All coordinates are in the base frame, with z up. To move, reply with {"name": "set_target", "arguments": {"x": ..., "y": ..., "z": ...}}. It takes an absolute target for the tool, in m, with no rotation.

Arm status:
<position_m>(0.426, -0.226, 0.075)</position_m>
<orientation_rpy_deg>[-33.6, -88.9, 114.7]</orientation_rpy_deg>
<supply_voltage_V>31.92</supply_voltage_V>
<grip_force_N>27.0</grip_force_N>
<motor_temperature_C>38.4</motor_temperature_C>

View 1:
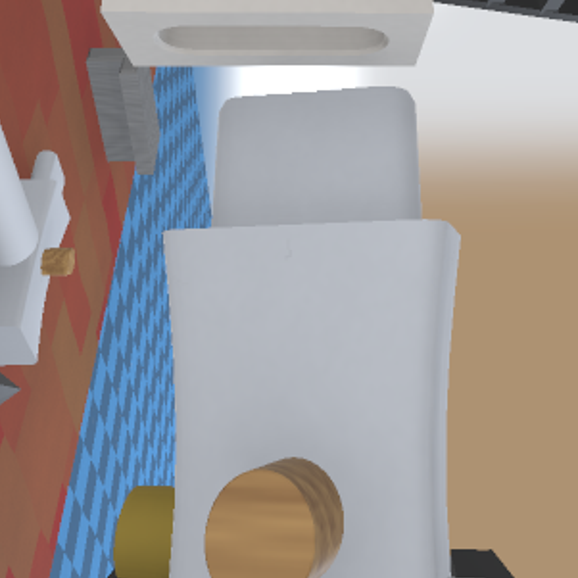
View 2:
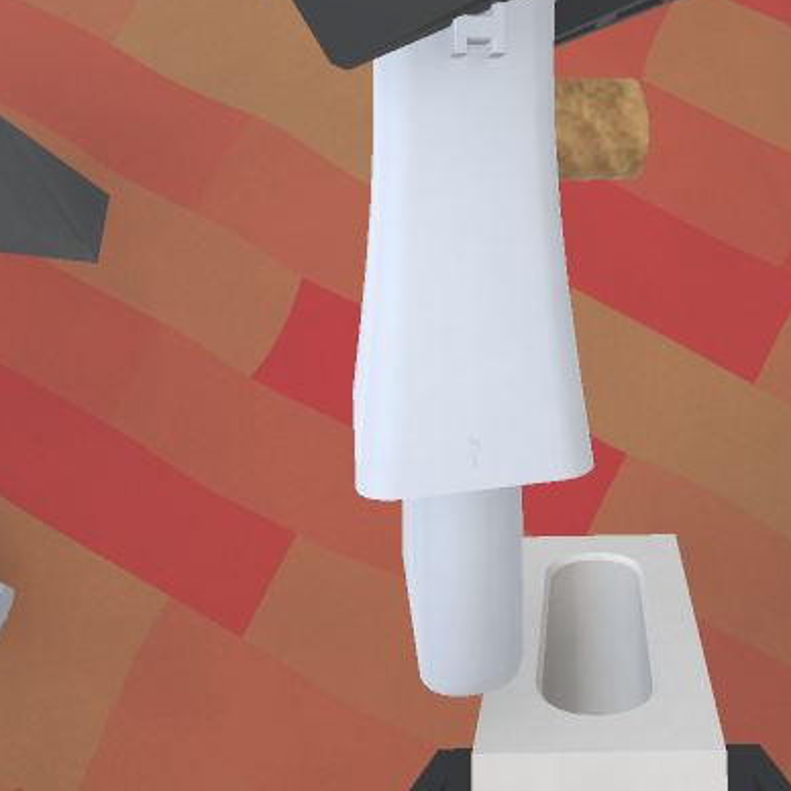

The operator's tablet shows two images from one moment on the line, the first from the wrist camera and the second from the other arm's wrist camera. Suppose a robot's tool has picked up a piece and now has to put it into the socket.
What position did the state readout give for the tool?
(0.426, -0.226, 0.075)
